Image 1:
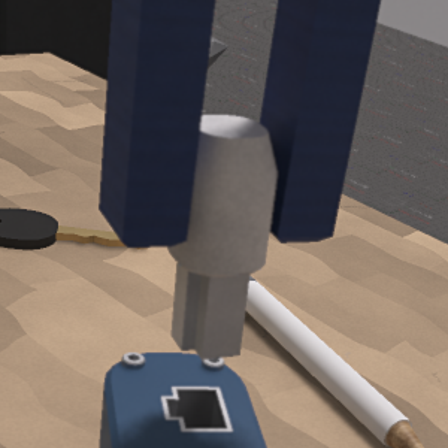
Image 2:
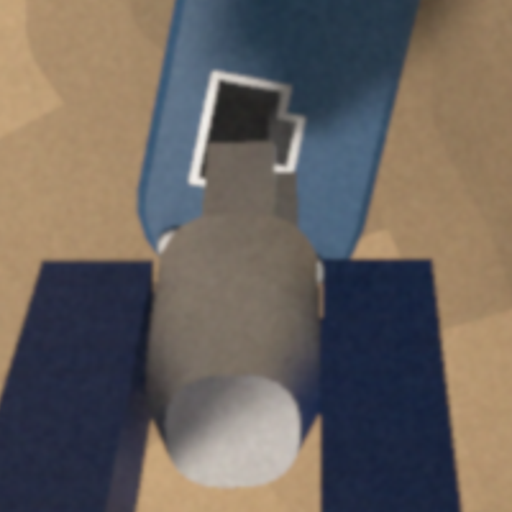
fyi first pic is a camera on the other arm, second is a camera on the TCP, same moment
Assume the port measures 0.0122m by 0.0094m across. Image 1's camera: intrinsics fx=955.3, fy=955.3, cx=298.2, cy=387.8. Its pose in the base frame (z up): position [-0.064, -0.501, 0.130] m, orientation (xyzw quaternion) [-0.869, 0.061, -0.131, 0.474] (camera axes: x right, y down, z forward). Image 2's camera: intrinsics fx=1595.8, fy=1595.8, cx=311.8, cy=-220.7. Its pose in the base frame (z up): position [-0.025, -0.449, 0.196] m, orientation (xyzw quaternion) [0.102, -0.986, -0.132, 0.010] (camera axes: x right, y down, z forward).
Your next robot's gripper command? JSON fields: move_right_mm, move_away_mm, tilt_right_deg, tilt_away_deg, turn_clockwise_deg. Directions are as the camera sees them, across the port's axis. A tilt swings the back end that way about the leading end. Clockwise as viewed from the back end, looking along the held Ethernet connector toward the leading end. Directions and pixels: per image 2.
{"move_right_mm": -0.9, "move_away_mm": 1.0, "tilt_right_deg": -2, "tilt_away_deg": -1, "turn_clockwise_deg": 12}
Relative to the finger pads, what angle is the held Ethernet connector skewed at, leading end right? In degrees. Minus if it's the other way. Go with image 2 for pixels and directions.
-2
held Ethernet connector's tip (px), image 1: [207, 341]
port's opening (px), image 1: [201, 408]
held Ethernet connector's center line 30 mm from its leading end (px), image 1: [225, 164]
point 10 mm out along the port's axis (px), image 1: [208, 359]
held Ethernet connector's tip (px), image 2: [242, 193]
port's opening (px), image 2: [240, 134]
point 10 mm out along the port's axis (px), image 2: [235, 181]
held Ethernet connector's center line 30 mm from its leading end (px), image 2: [234, 385]
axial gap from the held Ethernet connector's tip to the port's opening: 14 mm
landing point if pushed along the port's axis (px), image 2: [248, 127]
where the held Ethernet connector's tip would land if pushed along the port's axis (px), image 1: [197, 412]
